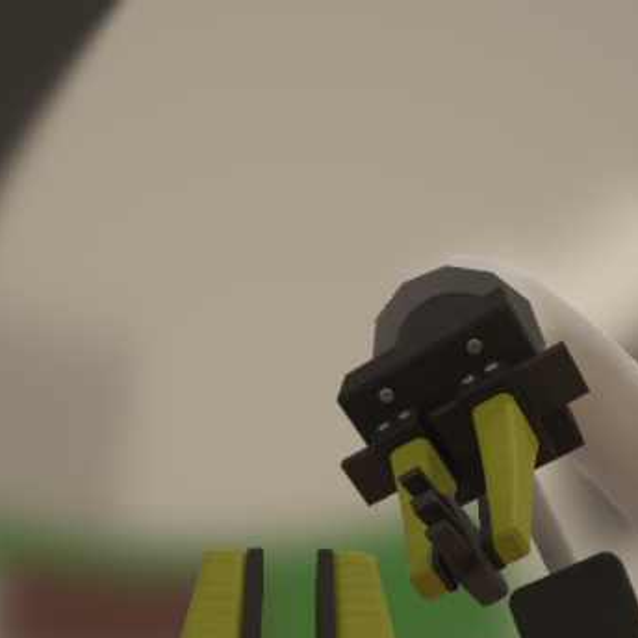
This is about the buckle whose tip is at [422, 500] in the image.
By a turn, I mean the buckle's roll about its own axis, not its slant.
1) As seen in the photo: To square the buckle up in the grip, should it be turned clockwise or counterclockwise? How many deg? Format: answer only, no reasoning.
clockwise, 8 deg
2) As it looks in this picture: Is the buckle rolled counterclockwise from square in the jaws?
yes
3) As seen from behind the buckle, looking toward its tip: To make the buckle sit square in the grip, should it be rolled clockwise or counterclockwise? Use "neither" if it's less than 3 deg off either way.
counterclockwise
